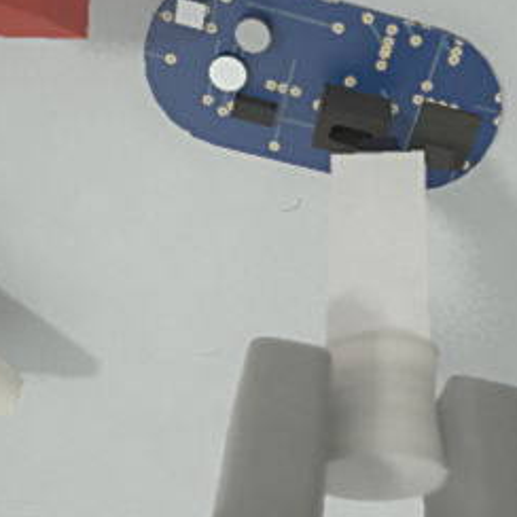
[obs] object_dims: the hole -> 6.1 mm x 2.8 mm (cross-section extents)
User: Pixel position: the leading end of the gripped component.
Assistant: (378, 144)
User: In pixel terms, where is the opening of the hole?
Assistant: (351, 137)
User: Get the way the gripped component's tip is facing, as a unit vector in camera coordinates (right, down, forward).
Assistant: [0.00, -0.64, 0.77]
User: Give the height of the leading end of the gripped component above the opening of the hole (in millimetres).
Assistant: 1.9
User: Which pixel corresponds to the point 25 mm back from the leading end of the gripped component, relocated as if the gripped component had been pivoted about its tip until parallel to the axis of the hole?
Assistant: (378, 252)
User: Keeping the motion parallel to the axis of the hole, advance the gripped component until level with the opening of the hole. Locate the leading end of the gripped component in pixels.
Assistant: (378, 137)
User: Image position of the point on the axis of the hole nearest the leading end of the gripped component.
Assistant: (350, 143)
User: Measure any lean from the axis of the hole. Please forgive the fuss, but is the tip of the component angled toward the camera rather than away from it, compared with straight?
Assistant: Yes
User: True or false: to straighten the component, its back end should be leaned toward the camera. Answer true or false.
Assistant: true
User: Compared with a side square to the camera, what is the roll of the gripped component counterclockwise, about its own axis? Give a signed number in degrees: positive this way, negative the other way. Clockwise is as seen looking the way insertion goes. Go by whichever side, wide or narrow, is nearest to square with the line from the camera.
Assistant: 2.6
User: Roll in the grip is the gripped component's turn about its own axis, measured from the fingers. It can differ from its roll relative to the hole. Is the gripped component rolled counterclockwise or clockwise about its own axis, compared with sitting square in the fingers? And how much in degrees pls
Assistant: 18.4 deg counterclockwise
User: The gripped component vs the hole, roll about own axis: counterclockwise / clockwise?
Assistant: Counterclockwise
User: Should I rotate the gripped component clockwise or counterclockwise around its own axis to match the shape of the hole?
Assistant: Clockwise
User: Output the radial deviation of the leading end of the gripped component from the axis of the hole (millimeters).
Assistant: 3.8
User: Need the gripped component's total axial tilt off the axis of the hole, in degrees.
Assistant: 1.9
